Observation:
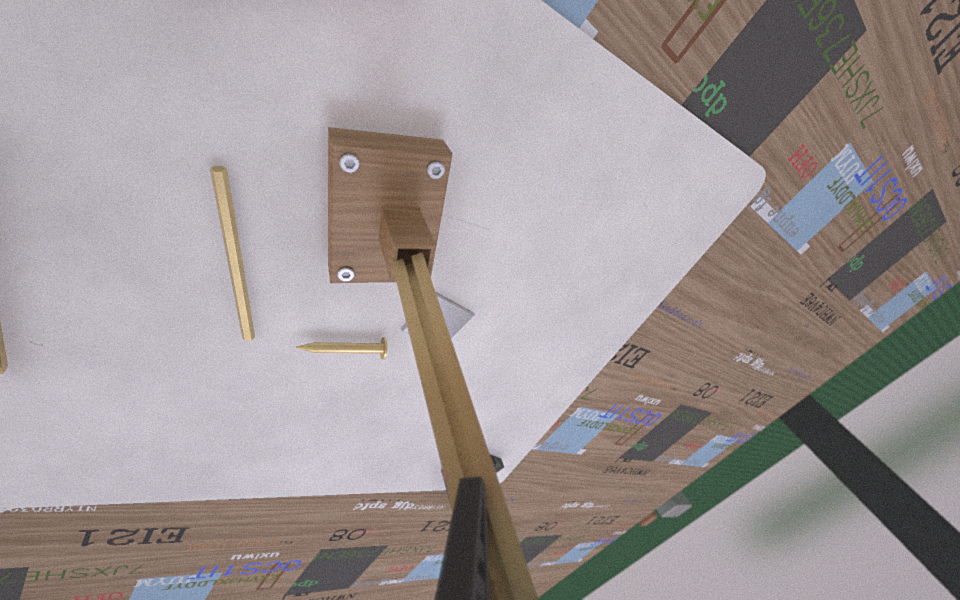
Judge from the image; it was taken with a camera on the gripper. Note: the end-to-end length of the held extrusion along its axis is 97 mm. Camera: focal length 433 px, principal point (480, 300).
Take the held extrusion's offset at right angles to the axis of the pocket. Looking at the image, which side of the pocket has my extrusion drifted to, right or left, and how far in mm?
Left, 1.1 mm

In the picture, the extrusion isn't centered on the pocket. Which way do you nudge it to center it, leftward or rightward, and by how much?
Rightward, 1.1 mm

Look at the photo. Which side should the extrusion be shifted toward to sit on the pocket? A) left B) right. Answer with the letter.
B

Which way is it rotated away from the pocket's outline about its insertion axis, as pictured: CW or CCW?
CCW

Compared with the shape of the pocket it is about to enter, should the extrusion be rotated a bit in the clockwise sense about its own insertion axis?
Yes

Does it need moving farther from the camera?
No.

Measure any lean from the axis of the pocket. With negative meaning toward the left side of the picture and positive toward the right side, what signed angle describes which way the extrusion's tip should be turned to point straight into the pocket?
-2°

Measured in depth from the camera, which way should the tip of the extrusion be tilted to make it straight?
Away from the camera

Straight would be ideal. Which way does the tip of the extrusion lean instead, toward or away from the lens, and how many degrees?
Toward the lens, 3°
